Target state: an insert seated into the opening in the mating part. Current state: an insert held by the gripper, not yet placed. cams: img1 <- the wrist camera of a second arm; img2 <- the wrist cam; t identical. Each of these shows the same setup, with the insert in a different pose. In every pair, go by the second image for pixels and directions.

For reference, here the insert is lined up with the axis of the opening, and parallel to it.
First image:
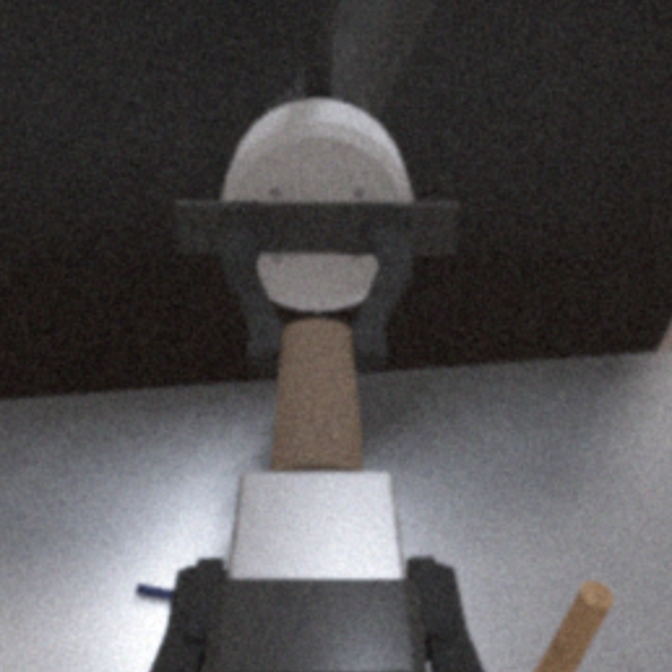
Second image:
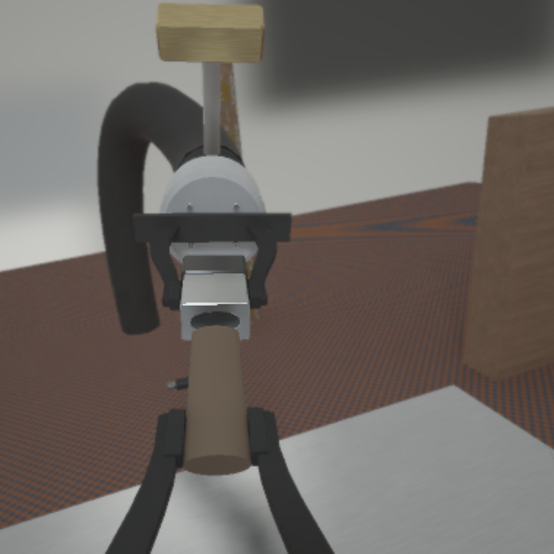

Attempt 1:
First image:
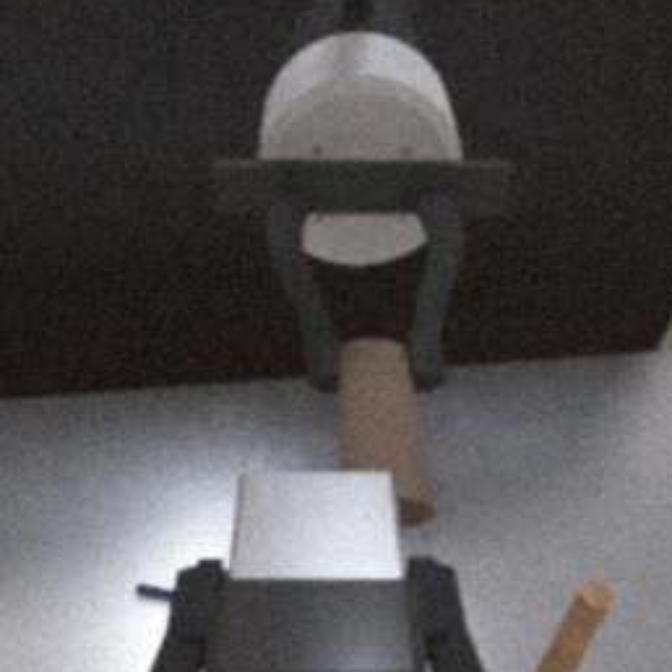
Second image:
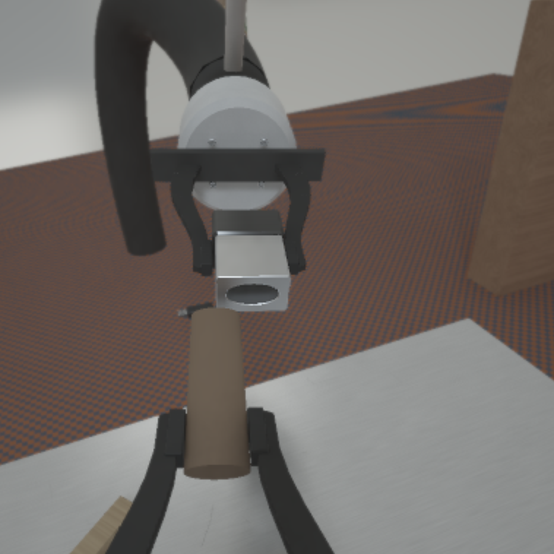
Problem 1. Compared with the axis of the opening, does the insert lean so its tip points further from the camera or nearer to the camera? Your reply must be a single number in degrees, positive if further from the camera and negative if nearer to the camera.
+1

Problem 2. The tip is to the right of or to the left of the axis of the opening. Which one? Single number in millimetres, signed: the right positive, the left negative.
-17.4

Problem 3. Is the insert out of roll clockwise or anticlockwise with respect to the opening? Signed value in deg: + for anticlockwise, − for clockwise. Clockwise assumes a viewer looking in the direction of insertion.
0

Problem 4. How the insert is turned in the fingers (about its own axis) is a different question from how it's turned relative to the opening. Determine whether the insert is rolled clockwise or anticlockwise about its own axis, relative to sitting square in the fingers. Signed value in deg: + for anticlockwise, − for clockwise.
0

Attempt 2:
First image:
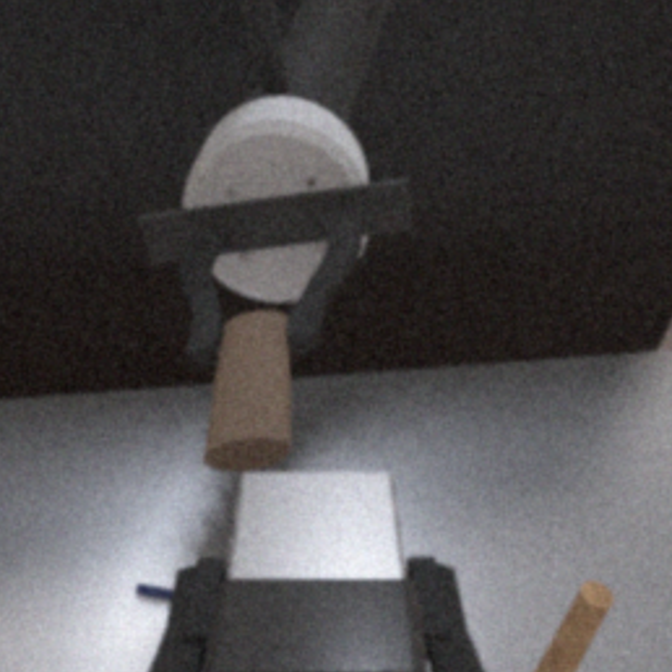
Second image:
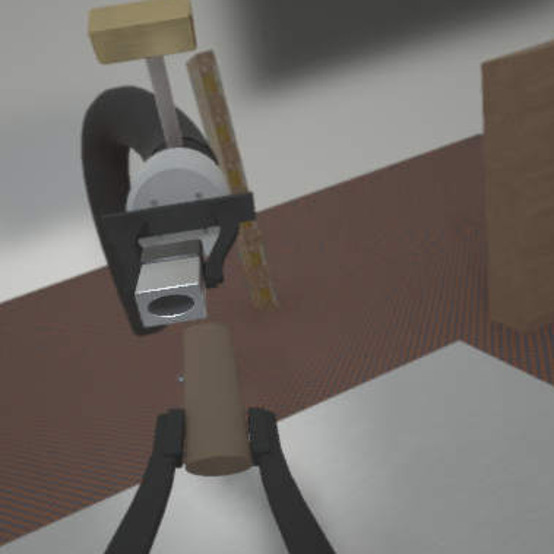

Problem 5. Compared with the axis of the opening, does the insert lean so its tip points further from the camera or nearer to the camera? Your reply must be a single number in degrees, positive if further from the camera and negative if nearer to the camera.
-1

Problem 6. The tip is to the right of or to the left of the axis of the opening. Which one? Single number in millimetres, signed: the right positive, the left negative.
+17.8

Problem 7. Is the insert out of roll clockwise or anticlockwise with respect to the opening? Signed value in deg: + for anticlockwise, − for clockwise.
-9

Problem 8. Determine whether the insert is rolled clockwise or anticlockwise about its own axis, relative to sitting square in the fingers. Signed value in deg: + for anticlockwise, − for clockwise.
0
